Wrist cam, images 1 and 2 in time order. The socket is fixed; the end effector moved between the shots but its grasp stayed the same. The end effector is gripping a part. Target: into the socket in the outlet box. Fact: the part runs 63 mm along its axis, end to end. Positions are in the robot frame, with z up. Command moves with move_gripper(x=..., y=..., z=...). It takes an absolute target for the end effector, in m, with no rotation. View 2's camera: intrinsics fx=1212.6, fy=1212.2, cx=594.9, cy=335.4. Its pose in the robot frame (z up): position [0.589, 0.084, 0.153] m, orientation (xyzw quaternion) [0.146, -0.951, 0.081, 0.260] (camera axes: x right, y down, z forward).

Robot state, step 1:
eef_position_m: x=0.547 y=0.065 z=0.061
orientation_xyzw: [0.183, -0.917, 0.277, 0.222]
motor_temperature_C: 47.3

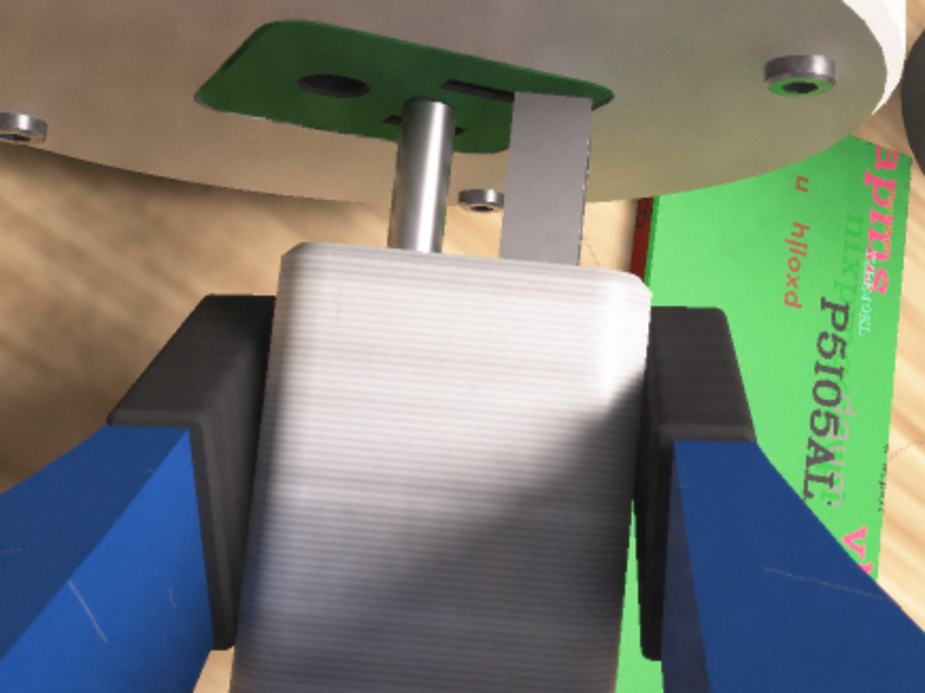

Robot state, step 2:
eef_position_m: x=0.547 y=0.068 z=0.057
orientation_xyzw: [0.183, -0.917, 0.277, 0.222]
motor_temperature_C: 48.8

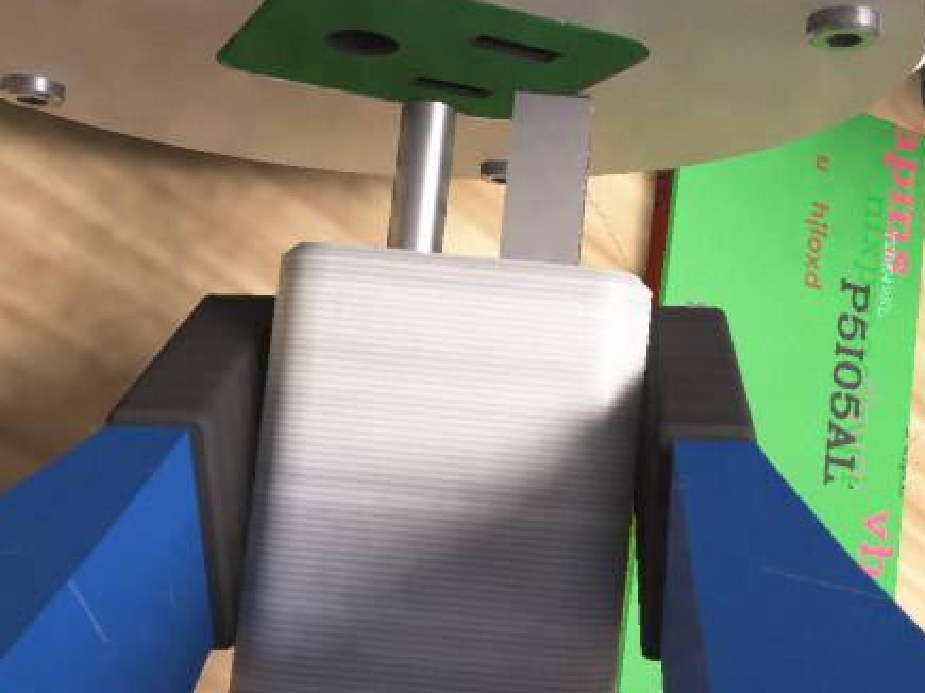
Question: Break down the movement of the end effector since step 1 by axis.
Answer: x=0.000 y=0.003 z=-0.004
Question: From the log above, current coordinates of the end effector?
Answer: x=0.547 y=0.068 z=0.057
